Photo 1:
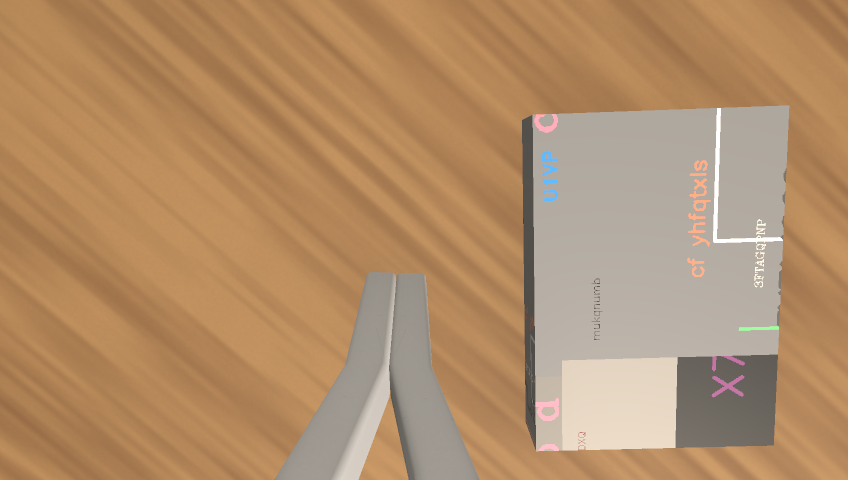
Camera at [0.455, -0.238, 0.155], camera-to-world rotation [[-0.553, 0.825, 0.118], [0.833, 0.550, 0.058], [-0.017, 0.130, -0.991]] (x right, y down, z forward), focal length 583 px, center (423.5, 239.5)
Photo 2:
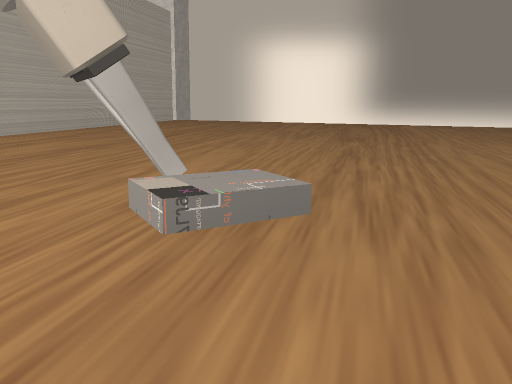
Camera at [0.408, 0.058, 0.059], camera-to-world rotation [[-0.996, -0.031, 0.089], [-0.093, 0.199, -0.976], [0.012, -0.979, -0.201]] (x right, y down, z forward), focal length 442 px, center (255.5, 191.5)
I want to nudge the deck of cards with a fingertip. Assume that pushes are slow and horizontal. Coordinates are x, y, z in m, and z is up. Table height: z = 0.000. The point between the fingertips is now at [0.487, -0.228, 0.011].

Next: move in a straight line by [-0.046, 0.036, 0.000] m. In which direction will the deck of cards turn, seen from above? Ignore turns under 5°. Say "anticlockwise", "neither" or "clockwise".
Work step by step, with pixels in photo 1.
The push goes from [396, 292] to [619, 220].
In photo 1, it goes mostly right.
The center of mass is at [644, 278]. Projected to the push's height, it's at [648, 281].
The push's line passes above the center of mass.
Pushing right, above the center of mass, turns it clockwise.
Answer: clockwise
